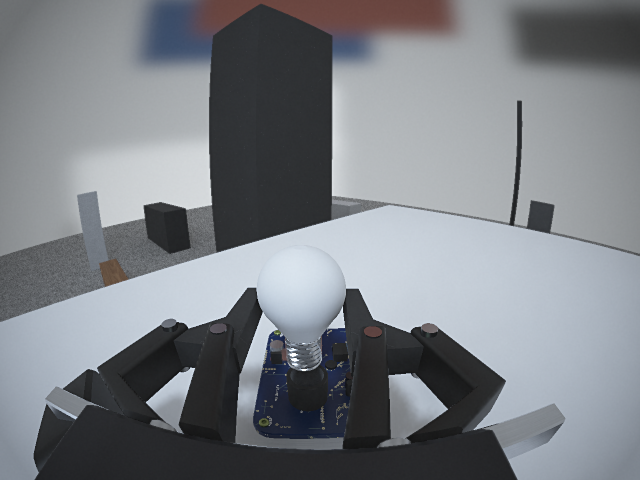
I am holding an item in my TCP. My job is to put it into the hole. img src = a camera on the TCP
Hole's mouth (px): (307, 374)
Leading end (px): (304, 360)
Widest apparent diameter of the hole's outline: 33 px
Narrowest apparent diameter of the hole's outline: 23 px
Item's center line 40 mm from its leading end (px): (300, 266)
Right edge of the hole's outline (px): (323, 374)
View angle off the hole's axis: 44.9°
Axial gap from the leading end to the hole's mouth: 13.7 mm
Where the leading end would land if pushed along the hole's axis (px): (305, 383)
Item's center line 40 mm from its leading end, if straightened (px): (301, 266)

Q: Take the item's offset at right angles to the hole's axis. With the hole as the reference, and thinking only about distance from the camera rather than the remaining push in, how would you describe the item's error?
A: Closer to the camera than the target

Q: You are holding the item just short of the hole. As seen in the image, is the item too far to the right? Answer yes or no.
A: No

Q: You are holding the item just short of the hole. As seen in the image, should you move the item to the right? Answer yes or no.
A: Yes
